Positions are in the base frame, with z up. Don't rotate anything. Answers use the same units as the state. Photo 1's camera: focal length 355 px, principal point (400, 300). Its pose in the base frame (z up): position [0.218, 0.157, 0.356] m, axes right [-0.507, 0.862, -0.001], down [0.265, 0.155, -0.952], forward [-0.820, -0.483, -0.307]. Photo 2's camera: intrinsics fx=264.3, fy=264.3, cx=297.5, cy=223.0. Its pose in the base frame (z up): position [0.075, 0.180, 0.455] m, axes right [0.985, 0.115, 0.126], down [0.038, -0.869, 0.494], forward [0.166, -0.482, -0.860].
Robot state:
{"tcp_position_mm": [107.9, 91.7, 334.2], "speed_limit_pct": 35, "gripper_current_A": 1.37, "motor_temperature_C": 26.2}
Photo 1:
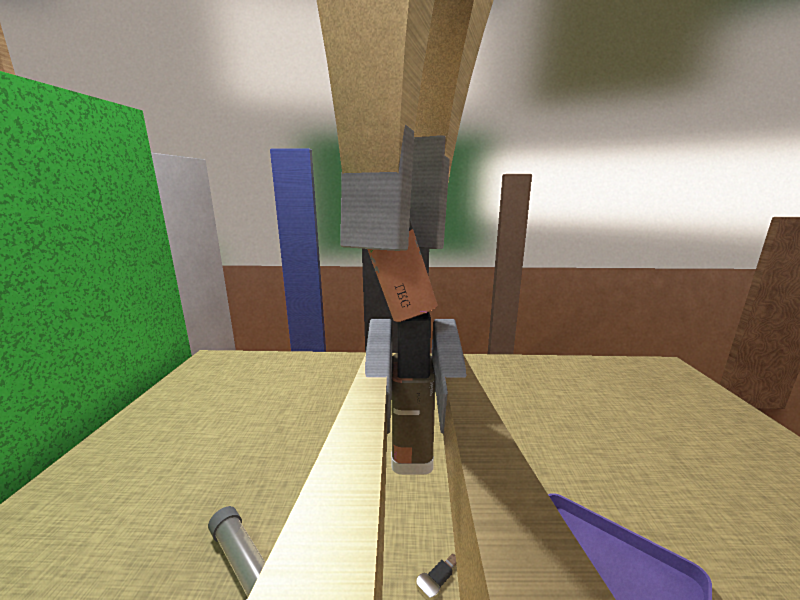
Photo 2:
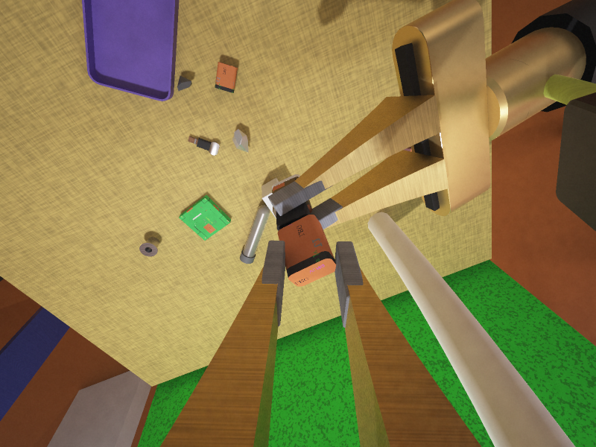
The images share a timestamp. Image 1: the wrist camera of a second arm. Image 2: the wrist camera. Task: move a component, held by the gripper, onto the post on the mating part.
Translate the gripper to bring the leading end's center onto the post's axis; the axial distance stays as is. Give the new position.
[105.7, 90.9, 334.1]

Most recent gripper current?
1.37 A
